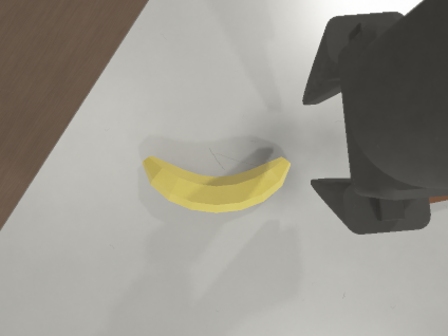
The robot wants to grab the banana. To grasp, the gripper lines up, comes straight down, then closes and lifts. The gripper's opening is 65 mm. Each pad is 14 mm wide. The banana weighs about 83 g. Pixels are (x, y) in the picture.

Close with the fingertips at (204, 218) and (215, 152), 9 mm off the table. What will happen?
It's held firmly, and lifts cleanly.
